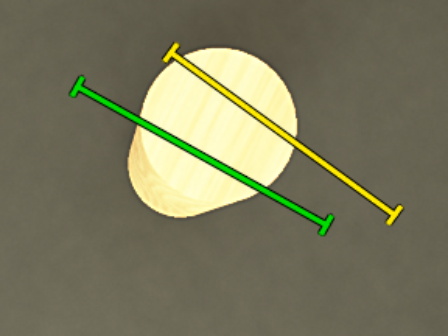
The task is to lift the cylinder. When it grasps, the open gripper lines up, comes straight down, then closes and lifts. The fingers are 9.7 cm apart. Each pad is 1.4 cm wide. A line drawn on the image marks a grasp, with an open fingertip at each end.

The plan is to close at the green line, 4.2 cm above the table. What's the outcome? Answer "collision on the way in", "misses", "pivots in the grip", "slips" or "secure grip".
secure grip
